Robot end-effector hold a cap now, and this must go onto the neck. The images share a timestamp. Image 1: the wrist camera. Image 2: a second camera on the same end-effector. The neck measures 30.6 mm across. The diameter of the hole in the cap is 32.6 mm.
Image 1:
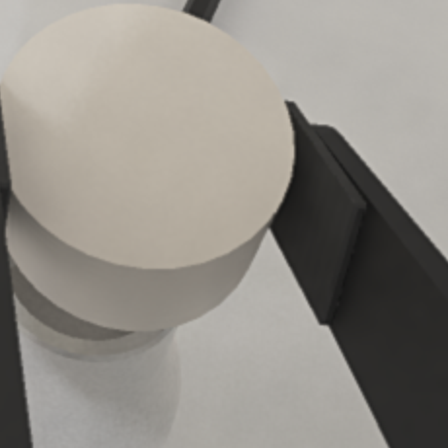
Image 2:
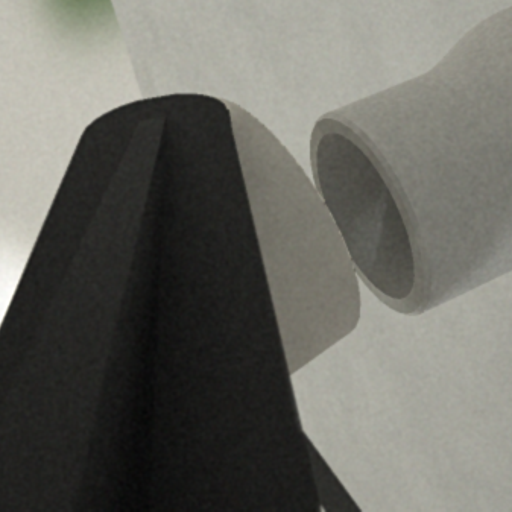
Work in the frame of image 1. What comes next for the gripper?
Swing the cap's tail end 9.7° away from the viewer, pivoting on its leading end. Shift the cap 3 mm to the left and 4 mm toward the viewer. Then guide it straight on.
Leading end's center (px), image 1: (125, 197)
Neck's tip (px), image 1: (86, 258)
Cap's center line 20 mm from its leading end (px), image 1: (139, 127)
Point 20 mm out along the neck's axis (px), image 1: (104, 179)
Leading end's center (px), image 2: (270, 215)
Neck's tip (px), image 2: (361, 215)
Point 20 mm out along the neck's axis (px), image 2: (233, 271)
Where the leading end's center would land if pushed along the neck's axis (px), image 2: (347, 182)
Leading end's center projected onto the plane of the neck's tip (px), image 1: (114, 245)
